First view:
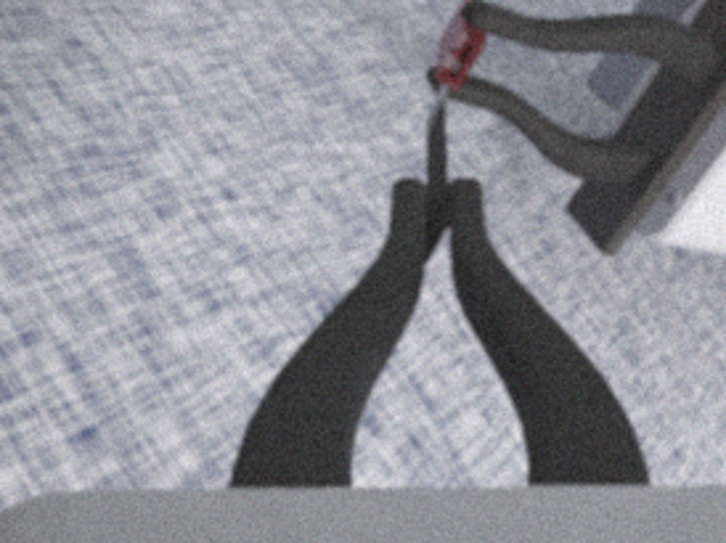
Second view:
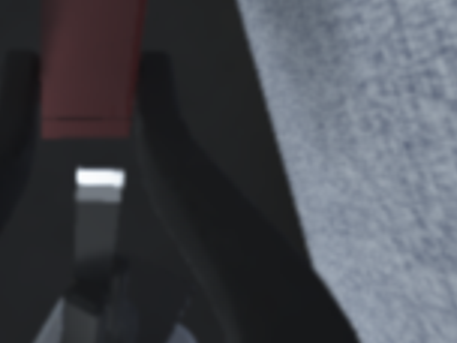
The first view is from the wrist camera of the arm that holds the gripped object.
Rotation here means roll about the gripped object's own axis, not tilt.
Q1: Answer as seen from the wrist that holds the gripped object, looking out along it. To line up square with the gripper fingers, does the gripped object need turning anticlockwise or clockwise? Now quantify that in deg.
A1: anticlockwise, 27 degrees
